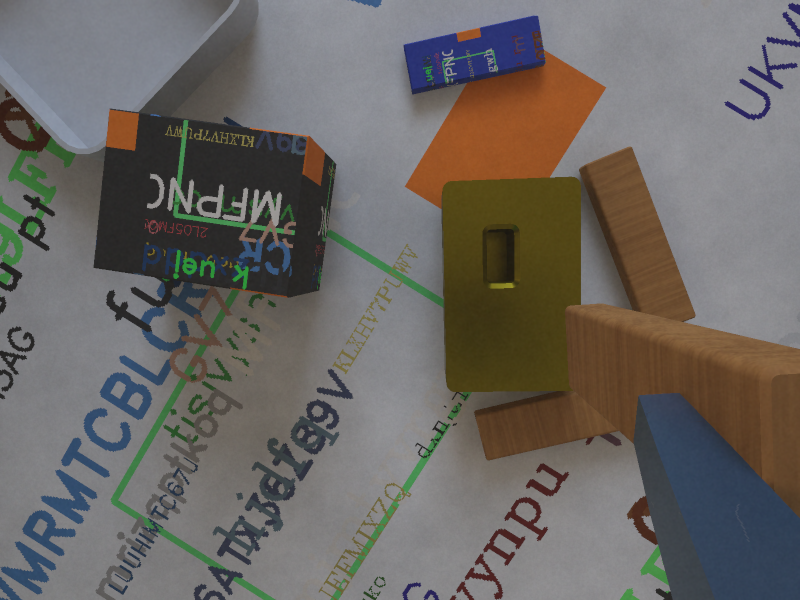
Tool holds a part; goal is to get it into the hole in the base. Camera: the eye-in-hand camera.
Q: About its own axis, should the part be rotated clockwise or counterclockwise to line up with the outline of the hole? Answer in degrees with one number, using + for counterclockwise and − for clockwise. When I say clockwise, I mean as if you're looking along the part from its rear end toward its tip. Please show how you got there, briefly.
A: Across its tip, its midline runs from [585, 307] to [589, 385]
Matched to the hole, that would run from [587, 307] to [587, 385]
So it's rolled about 3° counterclockwise
=> -3

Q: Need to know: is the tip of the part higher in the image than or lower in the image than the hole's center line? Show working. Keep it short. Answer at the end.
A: Tip at [587, 346], hole at [501, 256]
Gap along the axis ≈ 83.0 mm
Pushed straight in, it lands at [528, 315]
Its miss has a component of 58.8 px toward the bottom of the picture
Scale that way ≈ 2.38 px/mm
Offset = 58.8 / 2.38 = 24.7 mm
=> lower

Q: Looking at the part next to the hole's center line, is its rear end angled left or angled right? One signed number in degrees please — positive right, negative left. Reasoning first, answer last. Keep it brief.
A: Tip at [587, 346]
50 mm back along its center line: [678, 394]
If it were straight, that would be at [678, 394]
The difference has a component of 0.0 px right
At about 6.25 px/mm, that's 0.0 / 6.25 = 0.0 mm
Its rear end leans asin(0.0 / 50) = 0° that way
=> 0

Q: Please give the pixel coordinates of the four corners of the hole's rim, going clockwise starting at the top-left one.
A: [487, 229], [514, 228], [515, 283], [487, 283]

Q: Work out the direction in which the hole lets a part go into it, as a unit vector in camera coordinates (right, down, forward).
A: [0.06, -0.07, 1.00]

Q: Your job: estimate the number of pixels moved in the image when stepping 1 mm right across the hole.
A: 2.4

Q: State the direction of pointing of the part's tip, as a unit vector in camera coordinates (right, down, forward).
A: [0.06, -0.07, 1.00]

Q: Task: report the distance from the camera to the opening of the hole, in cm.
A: 22.2 cm
